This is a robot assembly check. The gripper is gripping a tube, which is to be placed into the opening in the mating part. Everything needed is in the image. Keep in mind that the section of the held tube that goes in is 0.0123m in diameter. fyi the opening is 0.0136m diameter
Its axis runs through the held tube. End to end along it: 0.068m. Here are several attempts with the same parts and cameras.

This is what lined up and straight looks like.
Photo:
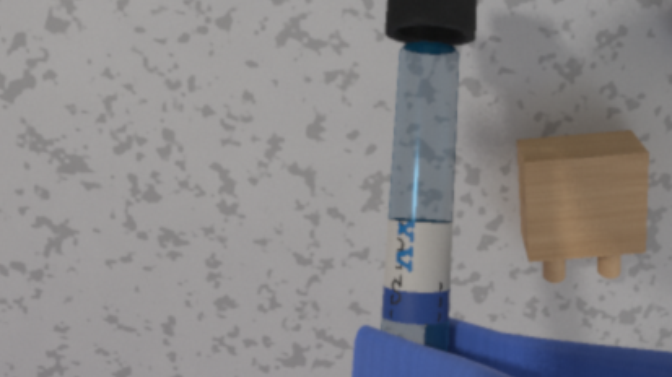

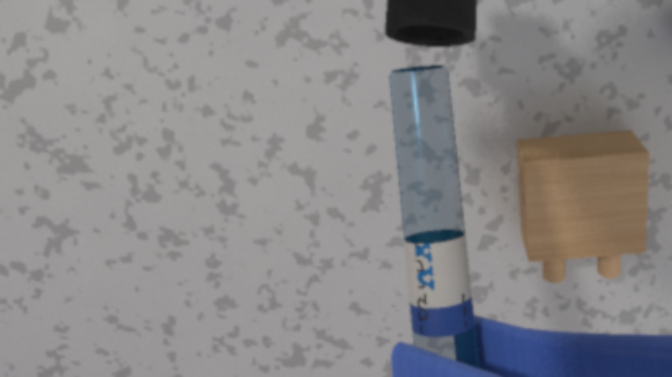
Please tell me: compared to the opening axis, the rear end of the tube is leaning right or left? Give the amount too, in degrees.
9 deg right
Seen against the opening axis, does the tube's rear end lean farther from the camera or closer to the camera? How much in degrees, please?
7 deg farther
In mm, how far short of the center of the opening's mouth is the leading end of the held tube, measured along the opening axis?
6.6 mm

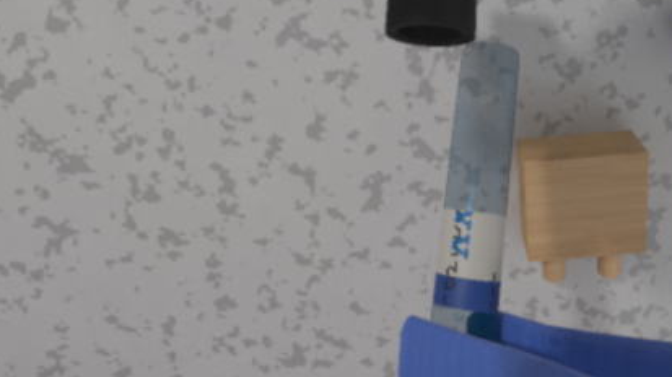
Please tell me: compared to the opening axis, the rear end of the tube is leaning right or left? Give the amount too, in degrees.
4 deg left
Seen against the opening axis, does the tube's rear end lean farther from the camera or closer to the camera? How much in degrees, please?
4 deg closer
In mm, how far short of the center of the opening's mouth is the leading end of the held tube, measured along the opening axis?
1.1 mm

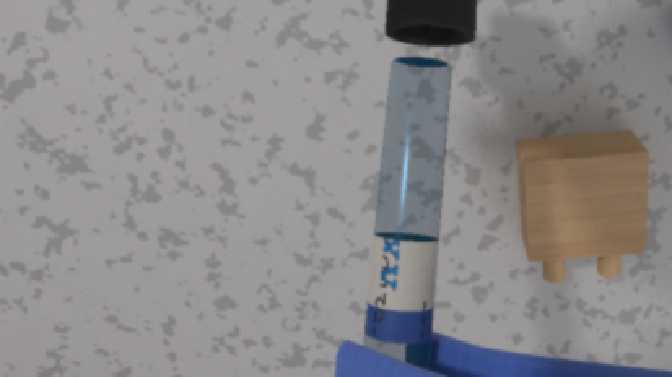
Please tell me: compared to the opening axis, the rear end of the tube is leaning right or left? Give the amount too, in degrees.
2 deg left
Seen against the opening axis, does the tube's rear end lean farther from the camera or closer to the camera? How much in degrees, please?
2 deg farther
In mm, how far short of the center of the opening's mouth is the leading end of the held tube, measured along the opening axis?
5.8 mm

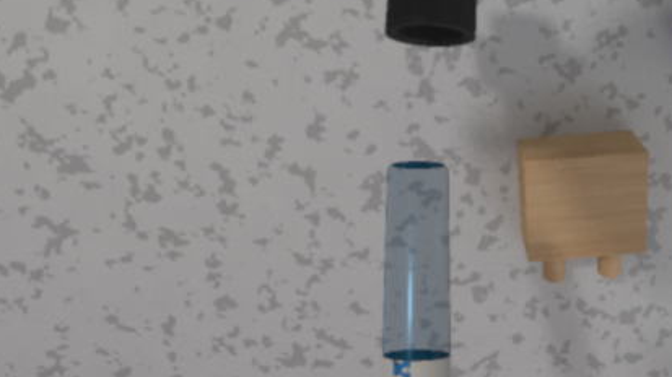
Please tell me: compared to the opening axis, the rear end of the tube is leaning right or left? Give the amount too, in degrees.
3 deg right
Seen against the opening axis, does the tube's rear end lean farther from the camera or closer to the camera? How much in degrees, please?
6 deg closer
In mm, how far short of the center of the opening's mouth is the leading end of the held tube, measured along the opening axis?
26.0 mm

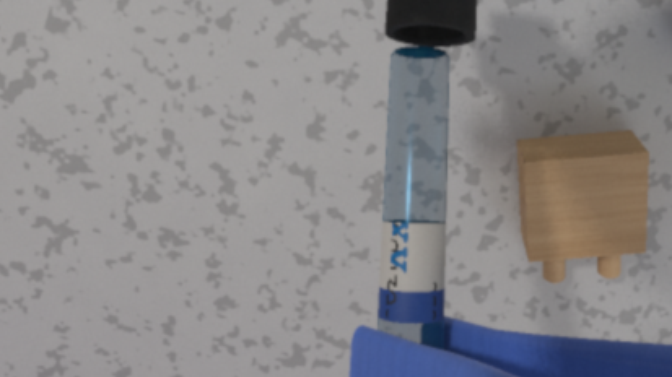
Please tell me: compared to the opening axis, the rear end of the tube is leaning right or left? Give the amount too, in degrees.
1 deg right
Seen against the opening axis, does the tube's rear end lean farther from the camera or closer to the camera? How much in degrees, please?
0 deg
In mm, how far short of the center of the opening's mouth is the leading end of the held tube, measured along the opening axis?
3.1 mm

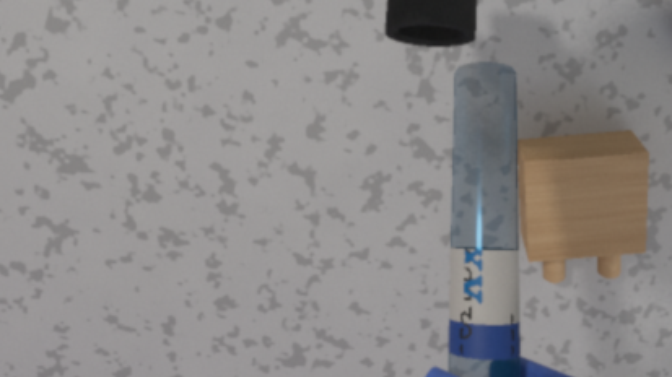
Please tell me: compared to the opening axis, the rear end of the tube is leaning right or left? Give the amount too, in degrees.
1 deg right
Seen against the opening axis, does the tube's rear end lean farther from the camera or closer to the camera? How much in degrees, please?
4 deg closer
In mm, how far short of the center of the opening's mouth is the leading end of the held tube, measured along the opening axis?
6.9 mm

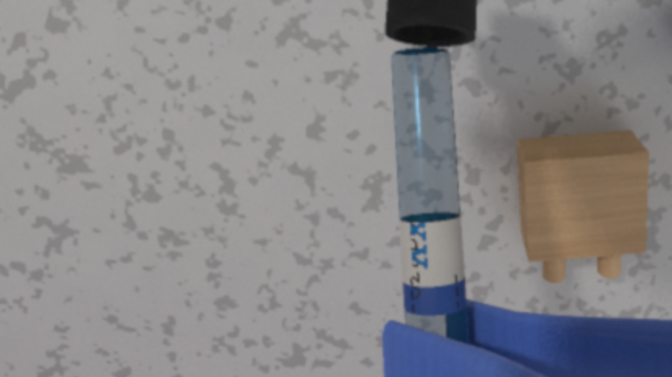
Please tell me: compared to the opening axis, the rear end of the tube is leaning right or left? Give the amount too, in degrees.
7 deg right
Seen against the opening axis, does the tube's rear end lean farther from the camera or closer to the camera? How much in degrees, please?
6 deg farther
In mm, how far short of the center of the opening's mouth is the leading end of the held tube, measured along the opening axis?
2.7 mm
